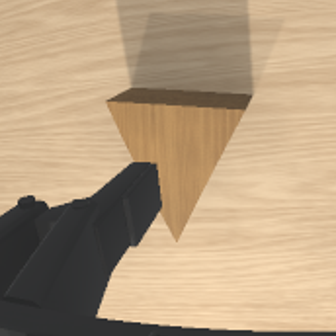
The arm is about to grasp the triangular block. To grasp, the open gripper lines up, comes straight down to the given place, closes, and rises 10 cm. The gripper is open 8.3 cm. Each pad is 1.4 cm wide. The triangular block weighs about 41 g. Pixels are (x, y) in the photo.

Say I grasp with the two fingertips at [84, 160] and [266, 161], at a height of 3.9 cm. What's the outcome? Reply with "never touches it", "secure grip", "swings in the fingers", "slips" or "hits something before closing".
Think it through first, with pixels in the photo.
Way in: clear.
Between the pads: nothing. They close 0.8 cm short of it.
Answer: never touches it
